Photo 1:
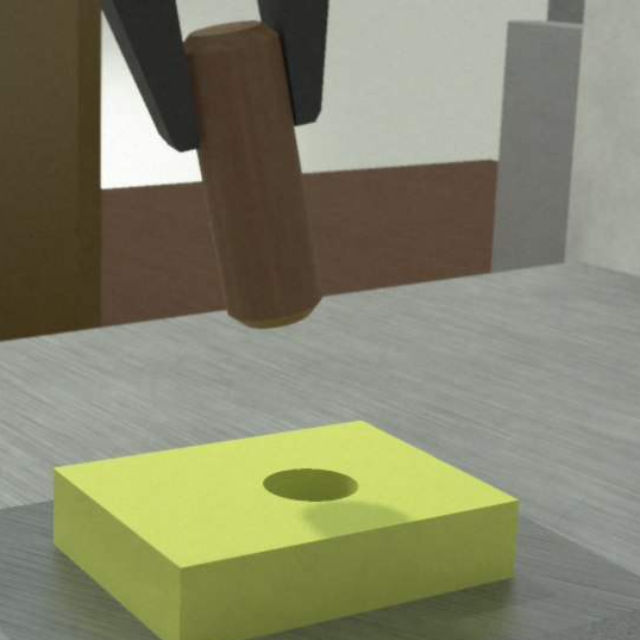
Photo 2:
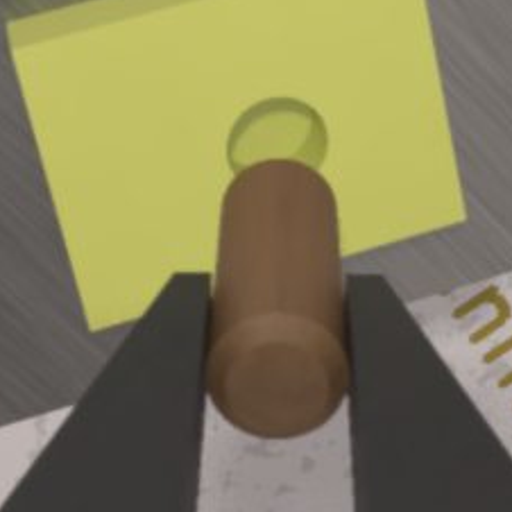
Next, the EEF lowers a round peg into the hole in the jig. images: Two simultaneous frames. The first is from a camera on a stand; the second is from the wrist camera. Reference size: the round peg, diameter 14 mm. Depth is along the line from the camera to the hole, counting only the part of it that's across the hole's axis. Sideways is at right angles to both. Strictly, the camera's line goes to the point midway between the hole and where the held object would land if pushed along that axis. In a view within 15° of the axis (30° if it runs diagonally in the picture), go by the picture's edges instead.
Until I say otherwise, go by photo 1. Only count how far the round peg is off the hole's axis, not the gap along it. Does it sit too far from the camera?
Yes.
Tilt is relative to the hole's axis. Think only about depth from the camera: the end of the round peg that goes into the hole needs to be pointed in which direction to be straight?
Toward the camera
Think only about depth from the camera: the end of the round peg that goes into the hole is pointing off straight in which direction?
Away from the camera
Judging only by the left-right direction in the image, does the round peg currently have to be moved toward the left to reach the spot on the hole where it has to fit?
No
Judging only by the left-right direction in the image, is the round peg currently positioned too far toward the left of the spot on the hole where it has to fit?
Yes
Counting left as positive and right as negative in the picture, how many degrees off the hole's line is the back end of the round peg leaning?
11°
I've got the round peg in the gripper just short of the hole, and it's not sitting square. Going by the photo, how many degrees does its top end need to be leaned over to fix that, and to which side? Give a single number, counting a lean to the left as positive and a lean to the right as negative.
-11°
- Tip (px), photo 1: [277, 316]
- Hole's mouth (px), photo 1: [310, 484]
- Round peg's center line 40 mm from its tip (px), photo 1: [227, 40]
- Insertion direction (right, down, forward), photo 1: [-0.04, 0.97, 0.25]
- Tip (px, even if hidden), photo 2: [279, 205]
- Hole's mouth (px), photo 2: [277, 145]
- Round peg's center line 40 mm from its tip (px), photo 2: [277, 379]
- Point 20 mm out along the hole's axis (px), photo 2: [311, 203]
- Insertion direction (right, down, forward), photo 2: [-0.23, -0.28, 0.93]
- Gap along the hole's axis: 25.3 mm
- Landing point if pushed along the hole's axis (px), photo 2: [240, 131]
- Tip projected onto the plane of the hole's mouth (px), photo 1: [272, 481]
